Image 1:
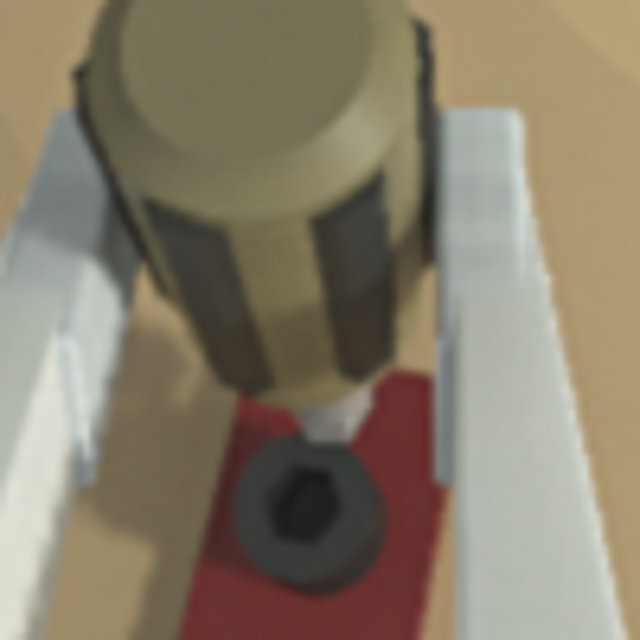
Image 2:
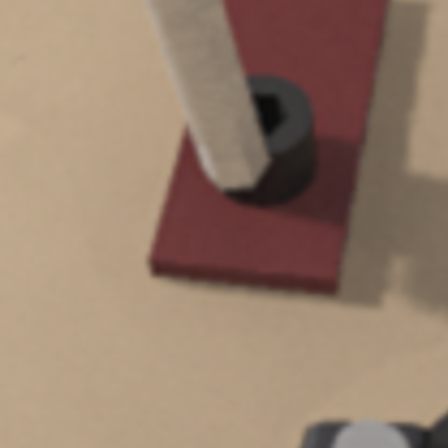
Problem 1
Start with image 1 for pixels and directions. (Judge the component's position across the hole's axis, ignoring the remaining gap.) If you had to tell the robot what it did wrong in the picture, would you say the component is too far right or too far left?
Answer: I'd say it's too far right.
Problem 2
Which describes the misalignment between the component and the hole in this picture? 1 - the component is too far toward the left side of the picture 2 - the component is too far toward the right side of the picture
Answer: 2
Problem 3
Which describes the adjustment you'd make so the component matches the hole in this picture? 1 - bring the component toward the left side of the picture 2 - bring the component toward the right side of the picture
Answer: 1
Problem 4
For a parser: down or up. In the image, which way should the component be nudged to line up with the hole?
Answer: down
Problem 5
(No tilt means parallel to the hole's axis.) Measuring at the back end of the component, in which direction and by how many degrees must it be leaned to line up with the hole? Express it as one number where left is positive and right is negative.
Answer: +6.4°
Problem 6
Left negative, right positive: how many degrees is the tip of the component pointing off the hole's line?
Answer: -6.4°
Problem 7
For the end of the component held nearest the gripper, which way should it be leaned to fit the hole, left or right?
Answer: left
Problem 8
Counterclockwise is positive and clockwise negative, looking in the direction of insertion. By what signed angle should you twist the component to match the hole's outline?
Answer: -11.3°
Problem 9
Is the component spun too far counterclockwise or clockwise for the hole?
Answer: Counterclockwise
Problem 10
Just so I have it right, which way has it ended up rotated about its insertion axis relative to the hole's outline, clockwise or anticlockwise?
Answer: Anticlockwise
